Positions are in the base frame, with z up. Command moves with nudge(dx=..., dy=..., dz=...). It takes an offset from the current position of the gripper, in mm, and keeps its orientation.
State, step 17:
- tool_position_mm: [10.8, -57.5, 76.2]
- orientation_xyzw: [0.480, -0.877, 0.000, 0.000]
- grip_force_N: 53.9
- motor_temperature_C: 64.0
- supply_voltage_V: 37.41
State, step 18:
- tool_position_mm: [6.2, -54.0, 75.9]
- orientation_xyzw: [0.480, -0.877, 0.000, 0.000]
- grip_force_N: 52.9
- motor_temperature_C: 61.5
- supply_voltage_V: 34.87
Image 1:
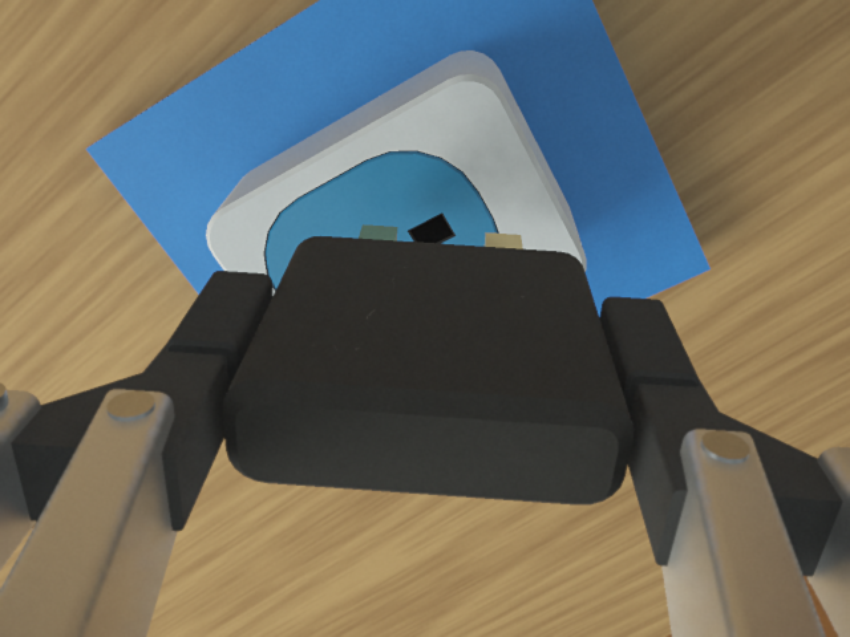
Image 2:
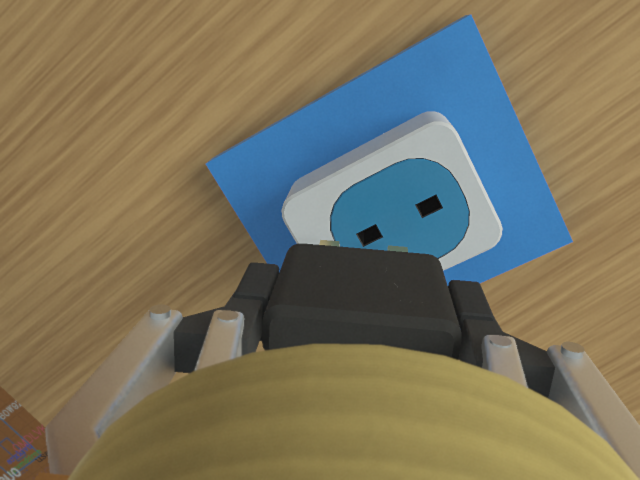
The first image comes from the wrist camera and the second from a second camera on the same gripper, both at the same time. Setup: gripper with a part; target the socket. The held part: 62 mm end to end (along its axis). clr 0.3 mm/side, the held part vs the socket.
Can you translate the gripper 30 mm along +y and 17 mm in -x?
nudge(dx=-17.0, dy=30.0, dz=0.0)
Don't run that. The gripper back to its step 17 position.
nudge(dx=4.6, dy=-3.5, dz=0.3)
